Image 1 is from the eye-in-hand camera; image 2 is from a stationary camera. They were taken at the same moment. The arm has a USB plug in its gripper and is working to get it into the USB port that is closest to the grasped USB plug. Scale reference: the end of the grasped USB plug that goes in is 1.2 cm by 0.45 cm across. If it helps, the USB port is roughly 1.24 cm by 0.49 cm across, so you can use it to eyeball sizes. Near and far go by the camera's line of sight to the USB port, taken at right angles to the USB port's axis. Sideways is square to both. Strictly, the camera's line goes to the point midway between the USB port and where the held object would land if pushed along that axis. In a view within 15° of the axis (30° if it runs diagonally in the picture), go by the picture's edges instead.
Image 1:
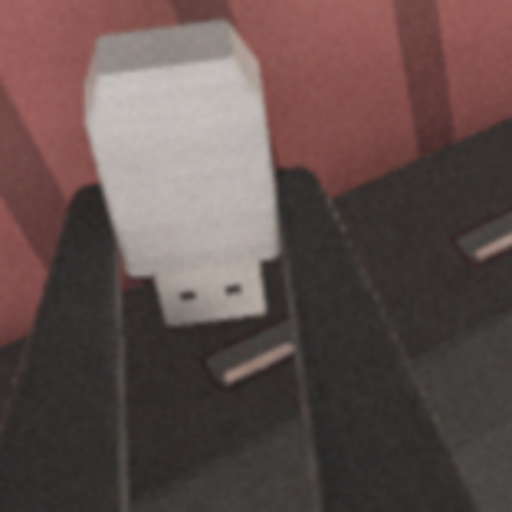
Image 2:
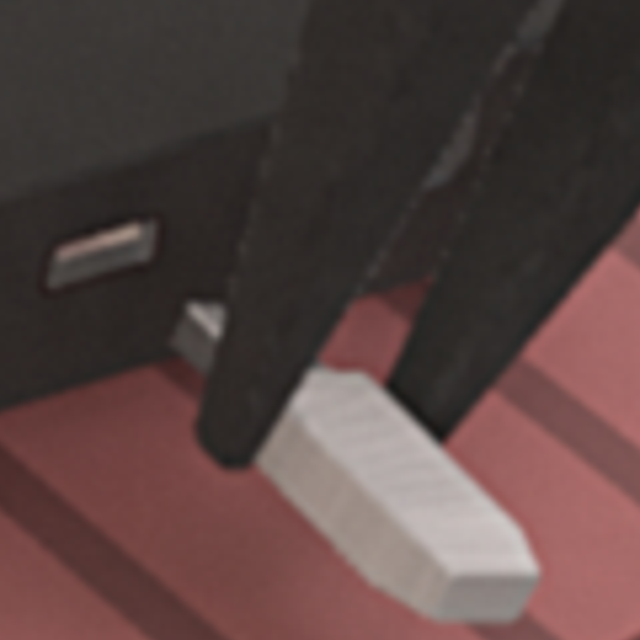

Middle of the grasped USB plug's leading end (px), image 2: [219, 325]

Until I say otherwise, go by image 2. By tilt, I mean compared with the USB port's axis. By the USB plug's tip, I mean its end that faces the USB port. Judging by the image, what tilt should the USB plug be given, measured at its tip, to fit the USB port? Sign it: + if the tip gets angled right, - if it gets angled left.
2°

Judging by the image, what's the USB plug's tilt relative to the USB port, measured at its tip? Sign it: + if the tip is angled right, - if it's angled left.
-2°

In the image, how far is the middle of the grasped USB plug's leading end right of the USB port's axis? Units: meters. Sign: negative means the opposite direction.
0.0041

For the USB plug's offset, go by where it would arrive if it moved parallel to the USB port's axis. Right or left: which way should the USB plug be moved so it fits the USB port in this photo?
left

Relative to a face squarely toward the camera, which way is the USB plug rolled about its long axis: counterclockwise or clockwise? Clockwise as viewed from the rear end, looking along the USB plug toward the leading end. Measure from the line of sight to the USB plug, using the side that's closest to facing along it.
Counterclockwise
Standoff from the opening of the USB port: 0.0138 m
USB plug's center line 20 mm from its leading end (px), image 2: [342, 450]

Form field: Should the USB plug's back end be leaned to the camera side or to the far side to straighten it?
The back end should be leaned 2° to the camera side.

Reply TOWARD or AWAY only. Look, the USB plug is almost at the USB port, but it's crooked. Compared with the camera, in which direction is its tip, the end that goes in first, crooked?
TOWARD
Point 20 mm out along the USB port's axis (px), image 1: [249, 255]
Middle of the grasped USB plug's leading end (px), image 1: [214, 305]

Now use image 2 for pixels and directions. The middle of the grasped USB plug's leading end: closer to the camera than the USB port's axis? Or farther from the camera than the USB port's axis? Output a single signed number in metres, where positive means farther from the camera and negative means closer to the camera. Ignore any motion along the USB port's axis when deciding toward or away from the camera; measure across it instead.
0.0030
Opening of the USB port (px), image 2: [101, 254]
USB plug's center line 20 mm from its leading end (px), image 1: [193, 198]
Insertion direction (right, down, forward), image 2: [-0.52, -0.50, 0.70]
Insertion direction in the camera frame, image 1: [0.03, 0.69, 0.72]
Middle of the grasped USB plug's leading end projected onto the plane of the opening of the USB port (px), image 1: [222, 370]
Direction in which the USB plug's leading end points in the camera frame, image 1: [0.07, 0.67, 0.74]

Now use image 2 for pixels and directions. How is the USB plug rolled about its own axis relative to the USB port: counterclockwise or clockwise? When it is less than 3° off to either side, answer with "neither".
Clockwise
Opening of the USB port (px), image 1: [256, 353]
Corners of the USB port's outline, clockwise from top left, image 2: [53, 251], [157, 219], [150, 257], [46, 289]
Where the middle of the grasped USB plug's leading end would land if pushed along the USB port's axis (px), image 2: [144, 240]

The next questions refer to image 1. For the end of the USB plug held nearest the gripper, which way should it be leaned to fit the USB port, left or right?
right
